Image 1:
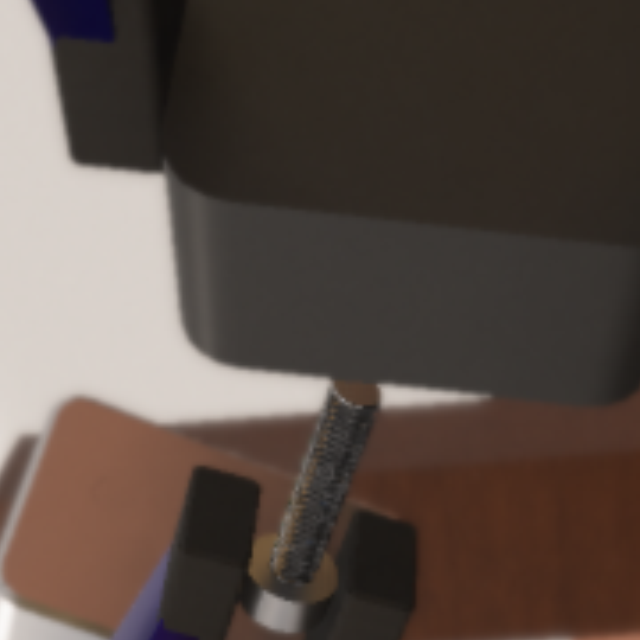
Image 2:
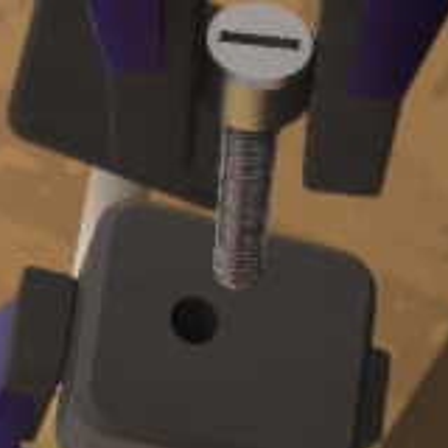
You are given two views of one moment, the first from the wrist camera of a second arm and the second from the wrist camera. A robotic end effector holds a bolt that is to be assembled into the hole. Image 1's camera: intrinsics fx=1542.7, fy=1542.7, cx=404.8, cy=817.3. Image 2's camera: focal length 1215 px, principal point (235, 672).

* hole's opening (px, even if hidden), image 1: (361, 249)
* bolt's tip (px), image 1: (357, 388)
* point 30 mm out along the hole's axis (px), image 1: (350, 478)
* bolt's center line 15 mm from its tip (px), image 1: (311, 513)
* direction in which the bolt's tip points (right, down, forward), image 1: [0.31, -0.59, -0.75]
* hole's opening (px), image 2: (194, 320)
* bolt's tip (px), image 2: (237, 270)
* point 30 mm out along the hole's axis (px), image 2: (271, 206)
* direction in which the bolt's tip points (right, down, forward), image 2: [-0.06, 0.38, 0.92]
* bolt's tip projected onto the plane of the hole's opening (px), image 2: (194, 333)
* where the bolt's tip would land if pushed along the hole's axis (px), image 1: (365, 234)
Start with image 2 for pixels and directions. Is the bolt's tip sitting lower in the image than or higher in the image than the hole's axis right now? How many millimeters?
1.5 mm lower
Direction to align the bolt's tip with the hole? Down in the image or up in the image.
up
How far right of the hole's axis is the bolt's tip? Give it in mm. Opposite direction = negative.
0.0
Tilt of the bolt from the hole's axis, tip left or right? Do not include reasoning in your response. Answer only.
right
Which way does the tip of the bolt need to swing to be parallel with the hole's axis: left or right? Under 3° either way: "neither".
left
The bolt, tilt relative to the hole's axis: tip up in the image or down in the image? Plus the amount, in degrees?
18° down
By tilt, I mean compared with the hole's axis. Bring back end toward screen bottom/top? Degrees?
Toward screen bottom, 18°
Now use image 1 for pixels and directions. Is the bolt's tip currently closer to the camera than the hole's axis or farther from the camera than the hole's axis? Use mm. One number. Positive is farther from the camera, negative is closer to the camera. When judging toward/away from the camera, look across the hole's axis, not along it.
1.5
